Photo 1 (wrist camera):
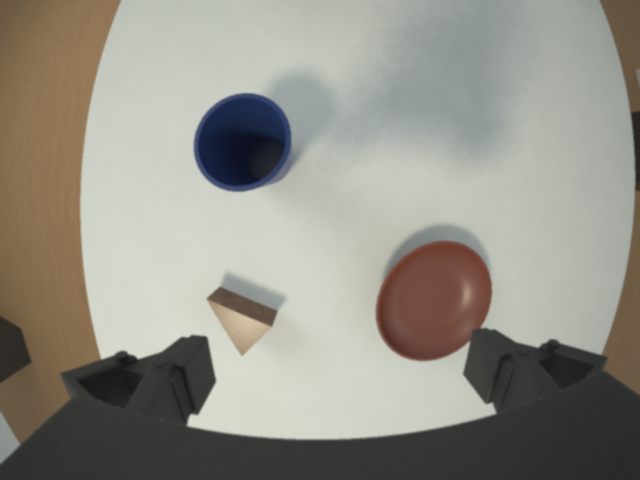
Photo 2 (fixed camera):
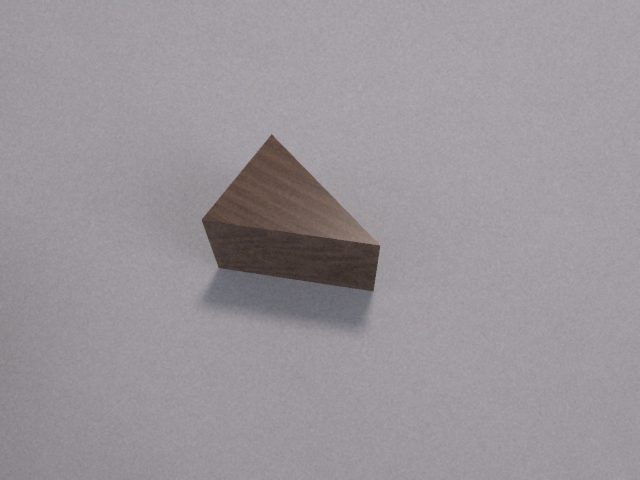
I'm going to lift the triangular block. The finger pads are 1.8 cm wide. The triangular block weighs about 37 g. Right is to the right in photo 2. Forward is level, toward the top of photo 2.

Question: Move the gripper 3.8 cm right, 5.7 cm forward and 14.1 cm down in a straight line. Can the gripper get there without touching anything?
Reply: Yes
